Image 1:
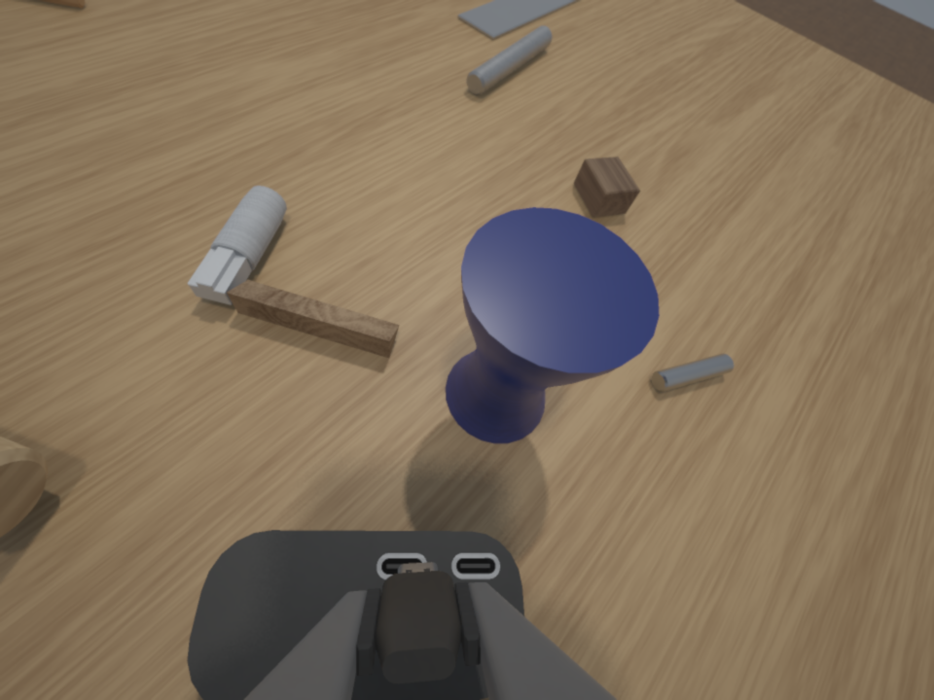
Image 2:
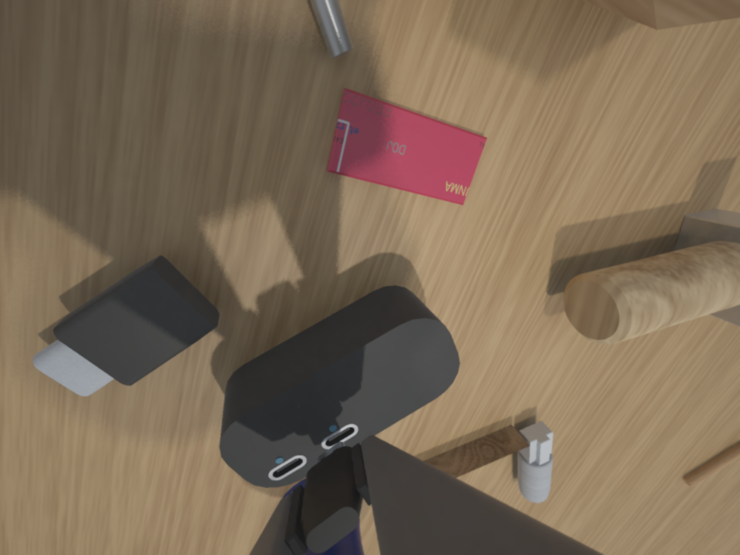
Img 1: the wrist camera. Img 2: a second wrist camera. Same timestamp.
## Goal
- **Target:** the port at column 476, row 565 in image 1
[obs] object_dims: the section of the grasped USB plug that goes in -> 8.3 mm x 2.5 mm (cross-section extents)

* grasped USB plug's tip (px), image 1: (417, 568)
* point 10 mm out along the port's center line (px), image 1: (484, 564)
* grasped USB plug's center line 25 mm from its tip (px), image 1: (419, 651)
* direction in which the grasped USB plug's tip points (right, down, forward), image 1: [-0.10, 0.02, 0.99]
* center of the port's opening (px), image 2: (287, 467)
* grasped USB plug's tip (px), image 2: (331, 452)
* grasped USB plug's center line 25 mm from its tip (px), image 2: (332, 518)
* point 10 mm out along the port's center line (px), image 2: (291, 504)
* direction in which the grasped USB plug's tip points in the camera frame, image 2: [-0.10, 0.02, 0.99]
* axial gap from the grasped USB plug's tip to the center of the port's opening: 3 mm
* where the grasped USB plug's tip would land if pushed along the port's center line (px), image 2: (328, 441)
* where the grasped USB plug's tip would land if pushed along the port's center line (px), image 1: (416, 568)

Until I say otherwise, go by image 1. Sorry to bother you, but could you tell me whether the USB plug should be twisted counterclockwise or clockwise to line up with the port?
Clockwise

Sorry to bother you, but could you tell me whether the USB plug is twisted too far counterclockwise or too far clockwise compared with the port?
Counterclockwise

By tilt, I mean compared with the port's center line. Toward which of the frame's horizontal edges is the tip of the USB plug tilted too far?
Toward the top edge

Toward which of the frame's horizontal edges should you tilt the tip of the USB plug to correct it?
Toward the bottom edge

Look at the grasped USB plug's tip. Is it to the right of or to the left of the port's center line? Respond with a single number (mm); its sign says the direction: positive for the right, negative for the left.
-13

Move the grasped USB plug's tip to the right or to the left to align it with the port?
right

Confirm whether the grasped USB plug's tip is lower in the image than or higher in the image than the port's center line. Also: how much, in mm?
lower, 1 mm
